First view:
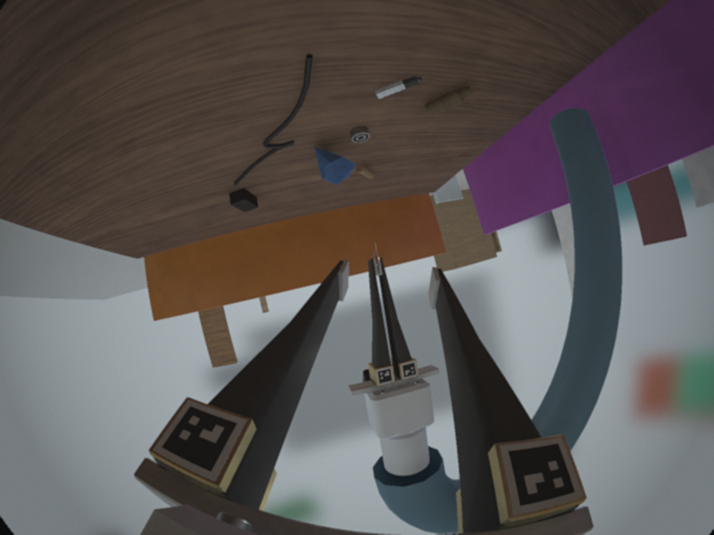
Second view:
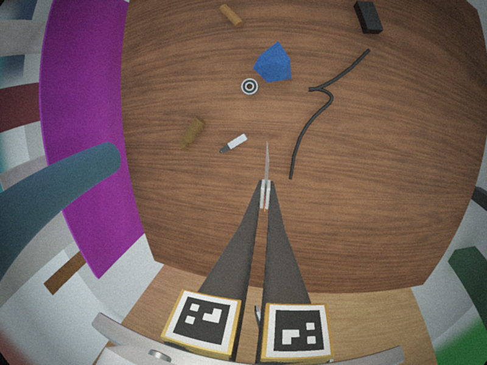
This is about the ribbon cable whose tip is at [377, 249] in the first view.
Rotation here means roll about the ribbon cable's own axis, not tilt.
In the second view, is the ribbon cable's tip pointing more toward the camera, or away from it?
Away
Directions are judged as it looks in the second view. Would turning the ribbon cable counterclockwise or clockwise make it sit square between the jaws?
Clockwise
